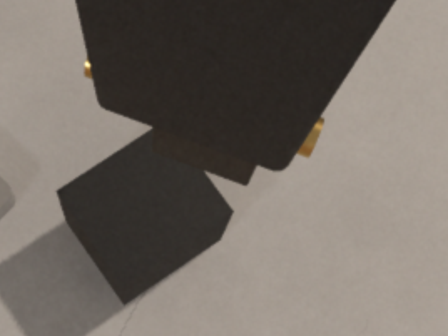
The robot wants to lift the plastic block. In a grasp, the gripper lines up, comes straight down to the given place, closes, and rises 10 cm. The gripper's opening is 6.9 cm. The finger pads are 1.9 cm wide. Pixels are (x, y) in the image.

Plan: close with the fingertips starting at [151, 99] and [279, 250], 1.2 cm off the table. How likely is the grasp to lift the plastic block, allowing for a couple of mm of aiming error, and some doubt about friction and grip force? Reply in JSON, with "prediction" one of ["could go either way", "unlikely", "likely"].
{"prediction": "could go either way"}
